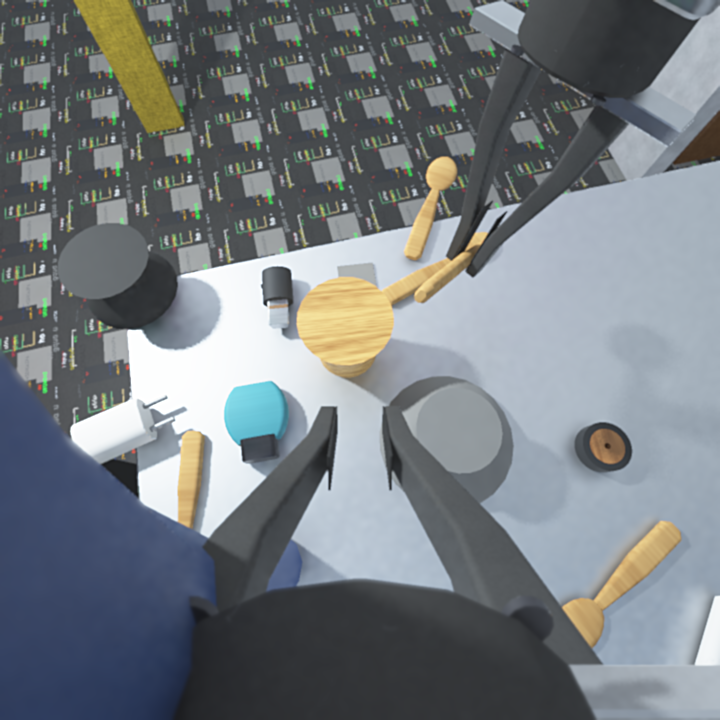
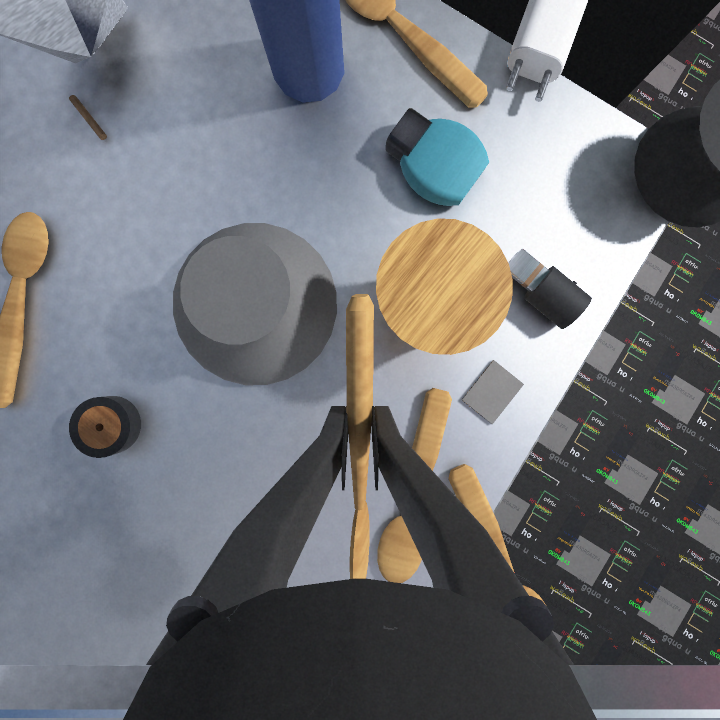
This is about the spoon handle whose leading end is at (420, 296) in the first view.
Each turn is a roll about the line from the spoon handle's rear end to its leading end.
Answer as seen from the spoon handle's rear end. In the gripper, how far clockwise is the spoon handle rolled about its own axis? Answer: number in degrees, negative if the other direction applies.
-11
